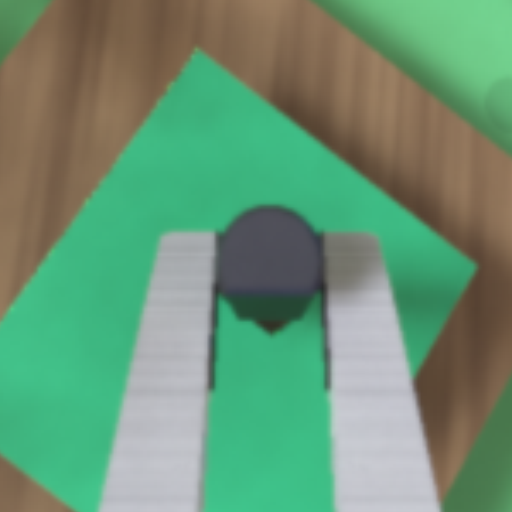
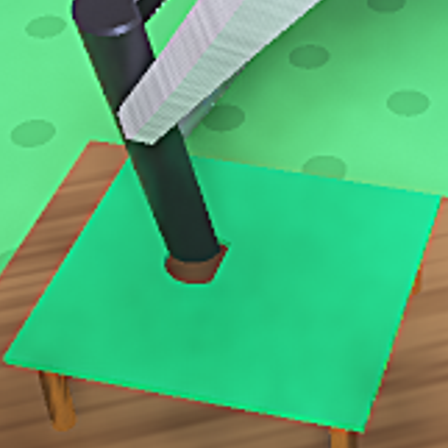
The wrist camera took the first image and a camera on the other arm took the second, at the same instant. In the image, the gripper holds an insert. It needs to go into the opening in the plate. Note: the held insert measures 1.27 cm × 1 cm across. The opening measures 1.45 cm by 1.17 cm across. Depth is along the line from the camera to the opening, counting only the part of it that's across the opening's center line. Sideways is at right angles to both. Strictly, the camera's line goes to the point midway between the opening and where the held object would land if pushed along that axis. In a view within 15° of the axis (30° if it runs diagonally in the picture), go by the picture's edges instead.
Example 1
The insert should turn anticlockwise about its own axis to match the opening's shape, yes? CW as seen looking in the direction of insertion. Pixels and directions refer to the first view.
No
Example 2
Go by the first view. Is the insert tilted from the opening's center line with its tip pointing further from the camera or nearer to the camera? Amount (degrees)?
Further, 17 degrees
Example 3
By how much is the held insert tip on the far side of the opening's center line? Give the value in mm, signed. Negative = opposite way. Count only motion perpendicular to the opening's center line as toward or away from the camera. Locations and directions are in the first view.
0
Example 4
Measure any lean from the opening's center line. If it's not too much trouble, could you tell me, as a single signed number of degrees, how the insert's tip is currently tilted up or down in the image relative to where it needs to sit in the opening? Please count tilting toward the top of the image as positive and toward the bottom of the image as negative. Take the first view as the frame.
-3°
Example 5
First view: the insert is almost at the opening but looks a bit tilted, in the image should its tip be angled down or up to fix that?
its tip should be angled up.
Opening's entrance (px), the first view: (261, 294)
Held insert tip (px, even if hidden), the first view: (269, 297)
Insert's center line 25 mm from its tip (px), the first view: (269, 288)
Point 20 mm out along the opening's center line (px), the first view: (291, 307)
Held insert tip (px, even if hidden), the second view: (197, 237)
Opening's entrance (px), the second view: (200, 259)
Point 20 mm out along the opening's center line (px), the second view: (189, 184)
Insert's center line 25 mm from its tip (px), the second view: (172, 169)
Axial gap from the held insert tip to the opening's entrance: 6 mm
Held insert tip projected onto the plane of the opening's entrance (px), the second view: (200, 259)
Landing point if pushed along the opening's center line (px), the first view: (261, 294)
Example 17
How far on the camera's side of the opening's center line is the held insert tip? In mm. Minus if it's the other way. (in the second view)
0
